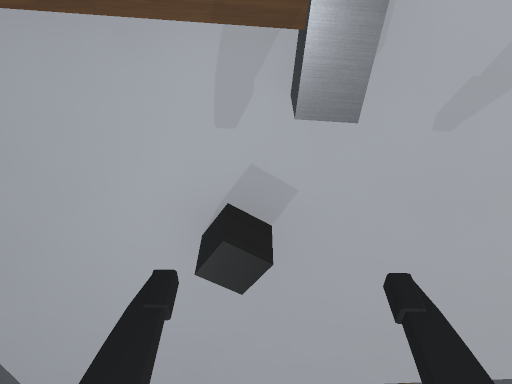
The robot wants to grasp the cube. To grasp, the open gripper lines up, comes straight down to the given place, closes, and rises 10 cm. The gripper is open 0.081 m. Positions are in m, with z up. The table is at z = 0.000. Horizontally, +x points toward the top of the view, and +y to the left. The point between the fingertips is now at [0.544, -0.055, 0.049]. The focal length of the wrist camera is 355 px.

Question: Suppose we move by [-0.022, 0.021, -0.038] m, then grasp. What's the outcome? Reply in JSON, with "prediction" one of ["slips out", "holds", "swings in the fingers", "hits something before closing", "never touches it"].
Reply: {"prediction": "holds"}

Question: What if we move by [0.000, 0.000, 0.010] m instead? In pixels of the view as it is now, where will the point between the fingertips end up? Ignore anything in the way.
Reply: [282, 298]
